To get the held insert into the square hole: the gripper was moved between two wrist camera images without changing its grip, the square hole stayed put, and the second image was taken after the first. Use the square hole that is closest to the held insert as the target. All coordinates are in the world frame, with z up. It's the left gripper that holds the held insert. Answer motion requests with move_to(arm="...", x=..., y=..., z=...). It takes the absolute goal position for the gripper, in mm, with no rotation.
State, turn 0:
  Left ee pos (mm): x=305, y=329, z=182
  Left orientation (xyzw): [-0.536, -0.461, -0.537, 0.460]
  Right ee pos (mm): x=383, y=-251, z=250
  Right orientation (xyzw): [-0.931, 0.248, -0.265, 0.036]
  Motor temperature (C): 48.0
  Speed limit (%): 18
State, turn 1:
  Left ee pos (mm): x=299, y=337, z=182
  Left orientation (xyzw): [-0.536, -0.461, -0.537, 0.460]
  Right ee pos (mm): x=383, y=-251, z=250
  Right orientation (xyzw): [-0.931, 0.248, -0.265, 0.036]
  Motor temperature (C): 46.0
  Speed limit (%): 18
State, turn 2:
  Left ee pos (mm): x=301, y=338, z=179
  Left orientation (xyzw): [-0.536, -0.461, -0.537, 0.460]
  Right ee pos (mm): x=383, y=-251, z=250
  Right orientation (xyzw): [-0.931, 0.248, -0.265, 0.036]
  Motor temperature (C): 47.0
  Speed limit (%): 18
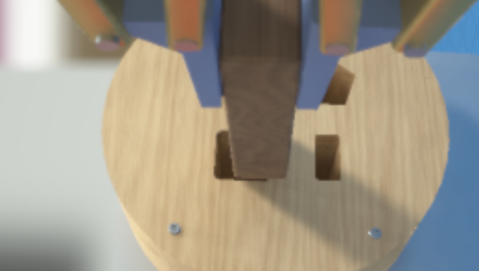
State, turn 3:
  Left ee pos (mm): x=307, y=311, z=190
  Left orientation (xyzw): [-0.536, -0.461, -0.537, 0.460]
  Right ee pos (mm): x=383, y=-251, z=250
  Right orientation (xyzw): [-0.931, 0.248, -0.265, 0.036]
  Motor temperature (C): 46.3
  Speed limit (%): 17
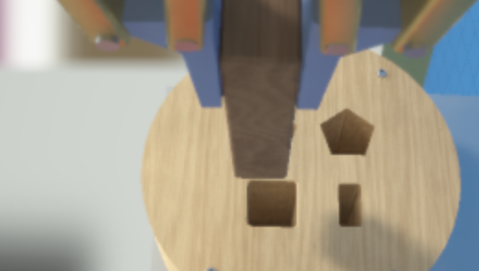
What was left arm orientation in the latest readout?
[-0.536, -0.461, -0.537, 0.460]
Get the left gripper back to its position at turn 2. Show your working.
Now at x=307, y=311, z=190
Move by x=-6, y=27, z=-11
x: 307 - 6 = 301
y: 311 + 27 = 338
z: 190 - 11 = 179
Final answer: move_to(arm="left", x=301, y=338, z=179)
